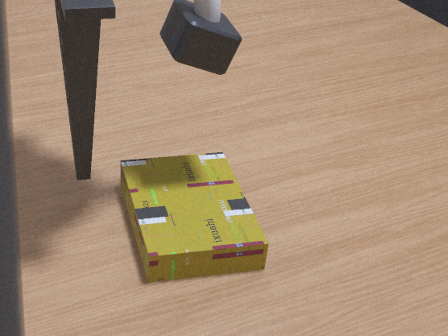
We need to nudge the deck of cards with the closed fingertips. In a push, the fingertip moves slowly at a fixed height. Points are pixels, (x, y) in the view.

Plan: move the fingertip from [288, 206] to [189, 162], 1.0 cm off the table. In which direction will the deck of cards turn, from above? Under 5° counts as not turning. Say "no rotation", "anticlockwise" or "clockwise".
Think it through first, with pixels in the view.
In the view, it goes mostly left.
The center of mass is at [188, 211].
The push's line passes above the center of mass.
Pushing left, above the center of mass, turns it counterclockwise.
Answer: anticlockwise
